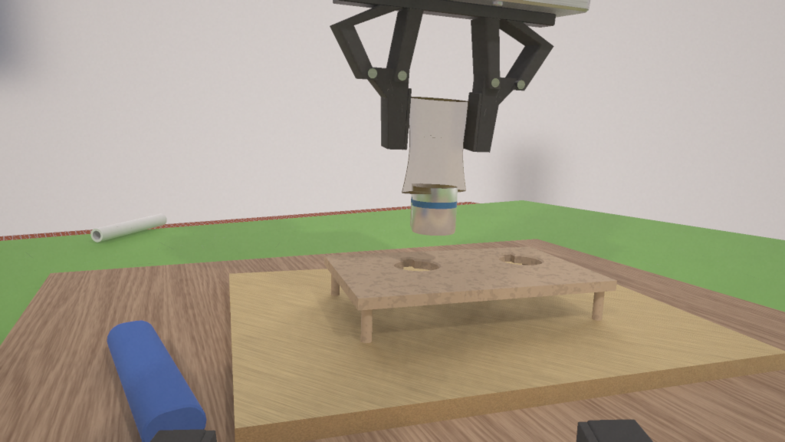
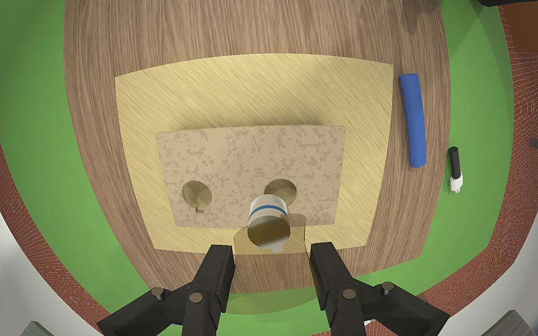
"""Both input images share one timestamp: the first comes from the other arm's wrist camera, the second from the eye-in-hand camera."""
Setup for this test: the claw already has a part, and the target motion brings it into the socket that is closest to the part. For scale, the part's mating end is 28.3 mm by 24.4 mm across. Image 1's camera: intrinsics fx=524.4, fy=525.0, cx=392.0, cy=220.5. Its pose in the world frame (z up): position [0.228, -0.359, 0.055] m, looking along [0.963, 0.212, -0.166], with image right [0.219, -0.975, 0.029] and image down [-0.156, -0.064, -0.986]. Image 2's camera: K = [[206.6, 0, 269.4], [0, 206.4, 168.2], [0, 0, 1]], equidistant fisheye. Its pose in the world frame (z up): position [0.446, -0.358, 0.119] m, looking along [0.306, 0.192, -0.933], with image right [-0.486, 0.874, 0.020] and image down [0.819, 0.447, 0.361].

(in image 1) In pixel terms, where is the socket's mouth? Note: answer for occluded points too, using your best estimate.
(416, 264)
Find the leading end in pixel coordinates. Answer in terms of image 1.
(433, 231)
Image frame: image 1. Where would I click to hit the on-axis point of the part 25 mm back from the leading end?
(435, 186)
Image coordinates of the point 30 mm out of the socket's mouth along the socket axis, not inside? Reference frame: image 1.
(418, 210)
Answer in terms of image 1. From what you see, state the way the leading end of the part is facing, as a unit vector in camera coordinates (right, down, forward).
[-0.03, 0.99, 0.16]
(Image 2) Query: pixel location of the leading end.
(268, 209)
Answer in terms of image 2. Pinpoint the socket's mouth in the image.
(280, 194)
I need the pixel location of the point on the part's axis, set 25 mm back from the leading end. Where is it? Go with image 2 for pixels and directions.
(268, 232)
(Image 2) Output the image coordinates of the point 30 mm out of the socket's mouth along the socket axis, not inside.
(284, 217)
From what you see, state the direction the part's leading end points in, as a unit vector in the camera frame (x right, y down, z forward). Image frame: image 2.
[-0.01, -0.36, 0.93]
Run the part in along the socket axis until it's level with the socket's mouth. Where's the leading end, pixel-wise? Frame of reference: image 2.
(268, 196)
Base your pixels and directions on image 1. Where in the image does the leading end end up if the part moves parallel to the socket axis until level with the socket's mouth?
(431, 263)
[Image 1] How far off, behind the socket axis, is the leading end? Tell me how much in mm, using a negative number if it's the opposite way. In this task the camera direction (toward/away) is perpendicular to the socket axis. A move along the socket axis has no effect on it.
4.6
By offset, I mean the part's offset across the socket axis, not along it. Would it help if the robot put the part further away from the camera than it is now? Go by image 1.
No
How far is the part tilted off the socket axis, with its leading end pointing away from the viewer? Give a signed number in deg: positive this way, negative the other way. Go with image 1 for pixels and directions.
0
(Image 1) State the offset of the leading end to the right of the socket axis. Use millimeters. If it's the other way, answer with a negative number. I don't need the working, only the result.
8.3
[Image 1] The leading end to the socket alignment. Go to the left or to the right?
left
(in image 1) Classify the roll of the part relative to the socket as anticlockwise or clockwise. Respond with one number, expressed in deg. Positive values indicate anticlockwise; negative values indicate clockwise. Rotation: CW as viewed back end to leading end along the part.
20
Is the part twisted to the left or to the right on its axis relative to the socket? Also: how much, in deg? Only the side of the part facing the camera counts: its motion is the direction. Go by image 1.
20° right
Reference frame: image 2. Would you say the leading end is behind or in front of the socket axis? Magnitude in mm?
0.6 mm behind
